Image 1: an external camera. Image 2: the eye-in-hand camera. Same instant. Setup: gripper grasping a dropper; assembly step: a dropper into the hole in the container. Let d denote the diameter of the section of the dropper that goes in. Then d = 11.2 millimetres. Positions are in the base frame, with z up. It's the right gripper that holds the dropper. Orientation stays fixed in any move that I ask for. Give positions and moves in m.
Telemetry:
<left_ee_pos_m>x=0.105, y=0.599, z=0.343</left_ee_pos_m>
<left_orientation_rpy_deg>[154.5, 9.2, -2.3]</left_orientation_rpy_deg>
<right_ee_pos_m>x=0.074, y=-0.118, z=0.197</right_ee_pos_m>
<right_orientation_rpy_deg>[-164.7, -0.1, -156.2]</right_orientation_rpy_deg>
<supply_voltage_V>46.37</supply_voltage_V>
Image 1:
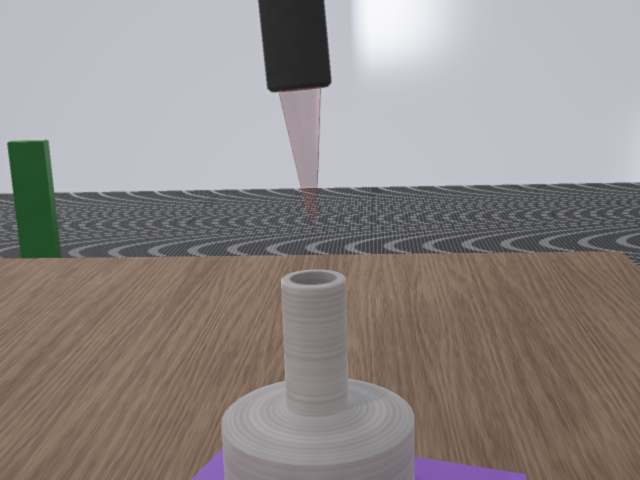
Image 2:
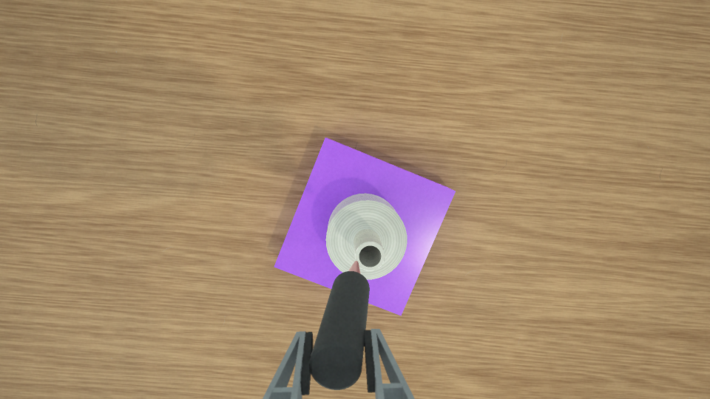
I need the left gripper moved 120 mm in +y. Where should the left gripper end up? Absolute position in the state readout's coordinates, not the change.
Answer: x=0.105, y=0.719, z=0.343

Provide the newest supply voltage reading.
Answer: 46.37 V
